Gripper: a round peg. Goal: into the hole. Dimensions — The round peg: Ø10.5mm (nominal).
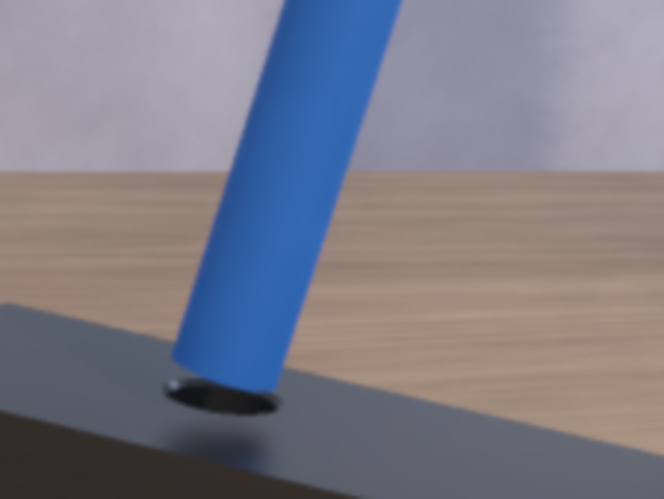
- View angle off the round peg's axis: 77°
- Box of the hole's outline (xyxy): [167, 379, 278, 414]
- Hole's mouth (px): (222, 396)
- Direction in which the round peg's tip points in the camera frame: [-0.31, 0.94, 0.16]
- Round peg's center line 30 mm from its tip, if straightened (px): (265, 63)
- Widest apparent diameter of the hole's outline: 112 px
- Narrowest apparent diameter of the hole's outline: 31 px
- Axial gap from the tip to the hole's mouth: 3.8 mm
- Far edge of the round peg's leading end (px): (225, 358)
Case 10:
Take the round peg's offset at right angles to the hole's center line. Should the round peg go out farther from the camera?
Yes
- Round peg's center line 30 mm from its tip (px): (319, 74)
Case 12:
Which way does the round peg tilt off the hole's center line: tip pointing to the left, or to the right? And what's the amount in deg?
Left, 10°
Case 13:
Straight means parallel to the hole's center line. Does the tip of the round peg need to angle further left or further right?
Further right
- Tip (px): (223, 370)
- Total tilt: 10°
